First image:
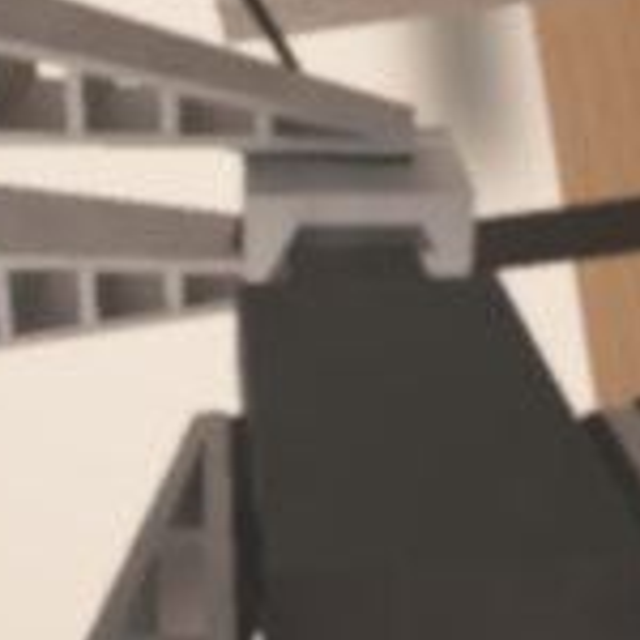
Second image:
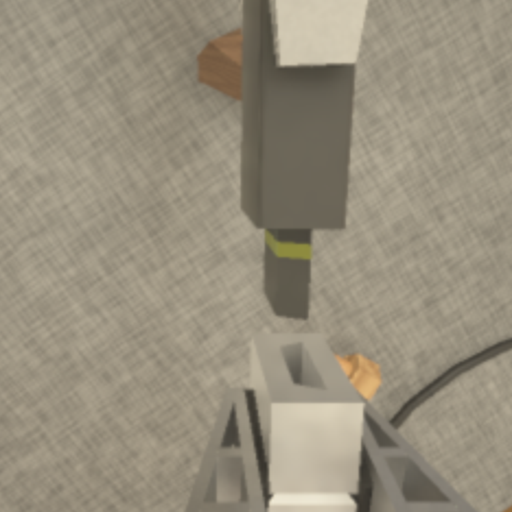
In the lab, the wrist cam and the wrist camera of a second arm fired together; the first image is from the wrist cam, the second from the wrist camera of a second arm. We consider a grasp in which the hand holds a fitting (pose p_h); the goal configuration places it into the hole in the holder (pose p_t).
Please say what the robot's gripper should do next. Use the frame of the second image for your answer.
Swing the fitting's back end 3 degrees toward the camera, pivoting on its tip. Move the fitting 3.3 mm right and 3.6 mm away from the camera. Then slide it straight in.
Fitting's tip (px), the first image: (347, 259)
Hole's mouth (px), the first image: (359, 239)
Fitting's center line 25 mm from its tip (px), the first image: (383, 377)
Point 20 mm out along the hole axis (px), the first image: (378, 321)
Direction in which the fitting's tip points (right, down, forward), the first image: [-0.06, -0.44, 0.90]
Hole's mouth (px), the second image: (299, 363)
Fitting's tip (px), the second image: (282, 303)
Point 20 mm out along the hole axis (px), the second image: (305, 251)
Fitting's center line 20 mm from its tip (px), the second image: (286, 181)
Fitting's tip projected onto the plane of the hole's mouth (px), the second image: (280, 370)
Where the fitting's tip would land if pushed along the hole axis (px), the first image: (338, 214)
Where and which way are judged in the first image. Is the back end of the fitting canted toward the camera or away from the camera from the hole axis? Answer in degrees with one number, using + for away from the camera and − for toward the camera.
1
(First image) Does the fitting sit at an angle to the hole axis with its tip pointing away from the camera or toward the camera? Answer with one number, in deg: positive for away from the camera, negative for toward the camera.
-1
